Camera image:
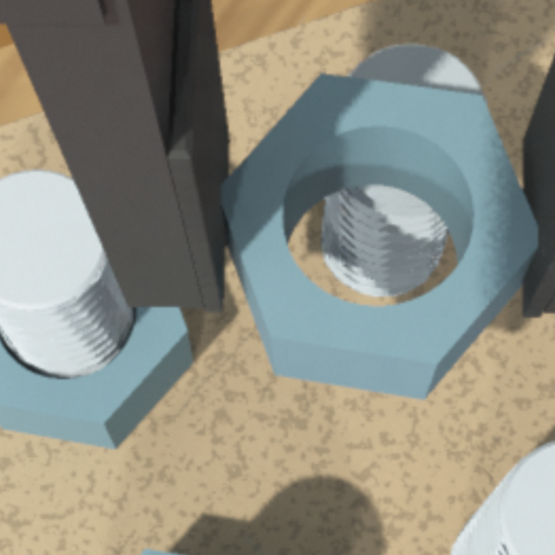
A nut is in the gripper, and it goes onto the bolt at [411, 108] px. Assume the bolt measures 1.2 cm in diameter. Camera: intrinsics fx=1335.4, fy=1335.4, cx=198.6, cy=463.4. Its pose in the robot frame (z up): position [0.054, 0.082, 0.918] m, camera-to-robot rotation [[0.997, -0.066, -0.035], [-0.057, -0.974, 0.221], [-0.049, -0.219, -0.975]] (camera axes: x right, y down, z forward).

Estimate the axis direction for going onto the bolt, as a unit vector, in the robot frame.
[0.00, 0.00, -1.00]

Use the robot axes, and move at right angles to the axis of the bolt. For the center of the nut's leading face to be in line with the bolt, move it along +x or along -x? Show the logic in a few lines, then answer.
Move right ≈ 0.5 mm, along [0.96, -0.28, 0.00]
Move to the far side ≈ 13.5 mm, along [0.28, 0.96, 0.00]
x: 0.5 × 0.96 + 13.5 × 0.28 = 4.3 mm
Answer: +x

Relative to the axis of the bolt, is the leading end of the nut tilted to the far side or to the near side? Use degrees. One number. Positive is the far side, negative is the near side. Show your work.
Leading end at [370, 265]
10 mm back along its center line: [377, 215]
If it were straight, that would be at [382, 211]
The difference has a component of 4.7 px to the near side
At about 13.86 px/mm, that's 4.7 / 13.86 = 0.3 mm
Its back end leans asin(0.3 / 10) = 2° that way, so its leading end points to the far side
Answer: 2

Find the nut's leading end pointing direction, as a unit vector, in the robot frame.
[0.03, 0.03, -1.00]

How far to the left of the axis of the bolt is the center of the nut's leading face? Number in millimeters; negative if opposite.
0.5

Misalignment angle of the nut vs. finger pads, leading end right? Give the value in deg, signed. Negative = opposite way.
0

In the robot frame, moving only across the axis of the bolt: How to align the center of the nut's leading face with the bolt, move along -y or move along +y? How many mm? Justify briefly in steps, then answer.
Move right ≈ 0.5 mm, along [0.96, -0.28, 0.00]
Move to the far side ≈ 13.5 mm, along [0.28, 0.96, 0.00]
y: 0.5 × -0.28 + 13.5 × 0.96 = 12.8 mm
Answer: +y, 12.8 mm

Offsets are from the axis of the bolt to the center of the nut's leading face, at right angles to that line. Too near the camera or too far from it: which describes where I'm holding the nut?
Too near the camera.

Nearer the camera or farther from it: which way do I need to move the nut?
Farther from it.

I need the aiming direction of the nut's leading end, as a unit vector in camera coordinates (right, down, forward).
[0.08, 0.19, 0.98]

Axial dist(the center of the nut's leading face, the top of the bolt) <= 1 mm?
Yes

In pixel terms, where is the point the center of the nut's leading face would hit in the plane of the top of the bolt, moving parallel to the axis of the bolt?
[370, 268]

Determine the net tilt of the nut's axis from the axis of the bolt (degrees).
2°
